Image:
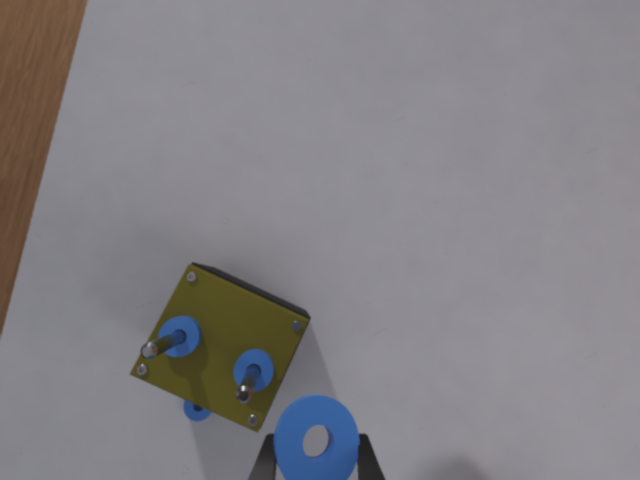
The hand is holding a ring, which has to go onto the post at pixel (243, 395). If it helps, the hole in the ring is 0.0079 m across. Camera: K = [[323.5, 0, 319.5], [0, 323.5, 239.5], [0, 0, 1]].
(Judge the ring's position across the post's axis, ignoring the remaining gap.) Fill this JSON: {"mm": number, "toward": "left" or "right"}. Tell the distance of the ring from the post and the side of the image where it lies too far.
{"mm": 24.2, "toward": "right"}
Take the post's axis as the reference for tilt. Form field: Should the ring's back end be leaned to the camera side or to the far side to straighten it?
The back end should be leaned 15° to the far side.
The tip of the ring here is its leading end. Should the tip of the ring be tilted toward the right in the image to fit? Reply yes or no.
yes
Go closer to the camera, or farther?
Farther.
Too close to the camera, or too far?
Too close.
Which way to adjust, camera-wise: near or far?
Far.
